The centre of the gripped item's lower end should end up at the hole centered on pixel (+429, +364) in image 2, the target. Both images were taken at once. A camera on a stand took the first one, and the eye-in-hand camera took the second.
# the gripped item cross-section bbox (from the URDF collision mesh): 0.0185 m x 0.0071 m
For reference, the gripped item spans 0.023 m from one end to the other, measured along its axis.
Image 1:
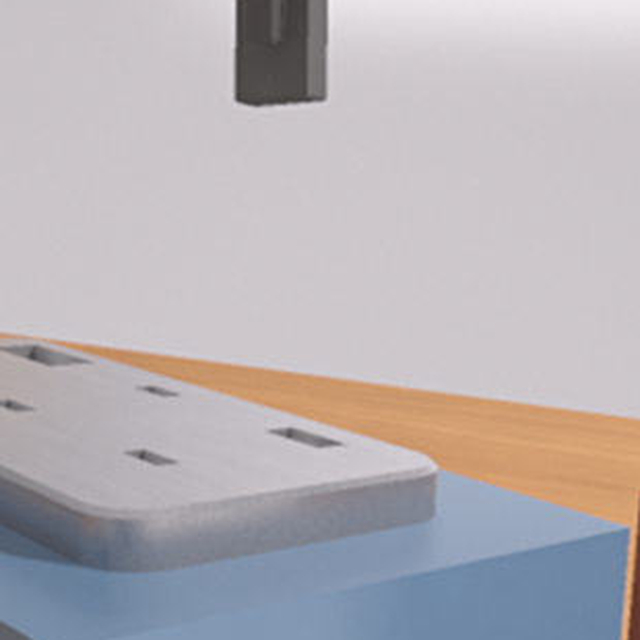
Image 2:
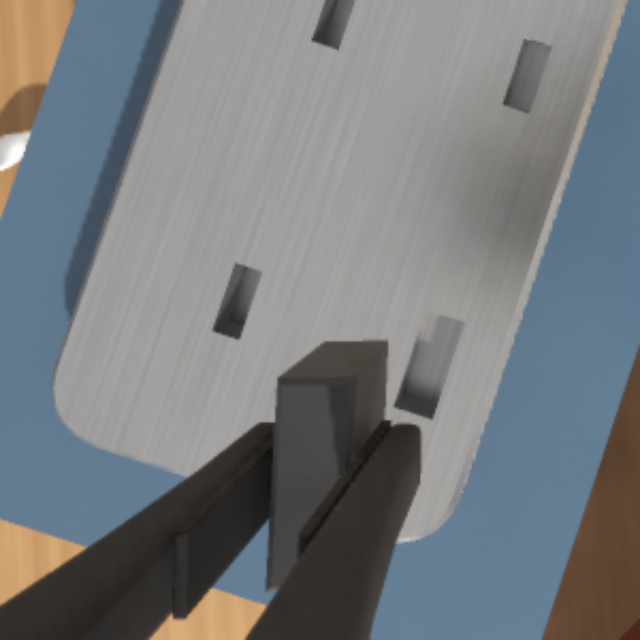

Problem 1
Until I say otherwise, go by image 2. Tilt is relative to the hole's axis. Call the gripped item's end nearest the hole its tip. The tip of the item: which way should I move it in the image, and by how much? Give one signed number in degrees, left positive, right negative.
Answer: -6.6°
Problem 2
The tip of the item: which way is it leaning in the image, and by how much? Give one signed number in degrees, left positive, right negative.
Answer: 6.6°
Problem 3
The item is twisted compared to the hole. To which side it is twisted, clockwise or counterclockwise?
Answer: Counterclockwise
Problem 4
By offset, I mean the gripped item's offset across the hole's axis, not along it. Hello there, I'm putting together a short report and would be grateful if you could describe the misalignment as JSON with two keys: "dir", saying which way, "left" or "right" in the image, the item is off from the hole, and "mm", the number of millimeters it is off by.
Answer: {"dir": "right", "mm": 5.3}
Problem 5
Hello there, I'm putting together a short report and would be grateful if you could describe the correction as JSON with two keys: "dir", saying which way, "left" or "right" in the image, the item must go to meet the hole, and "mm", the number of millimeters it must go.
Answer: {"dir": "left", "mm": 5.3}
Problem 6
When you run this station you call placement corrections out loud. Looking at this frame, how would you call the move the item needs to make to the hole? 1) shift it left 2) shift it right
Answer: 1
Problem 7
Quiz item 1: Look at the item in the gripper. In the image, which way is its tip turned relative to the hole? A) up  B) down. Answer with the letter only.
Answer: B
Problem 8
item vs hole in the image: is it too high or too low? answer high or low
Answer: high
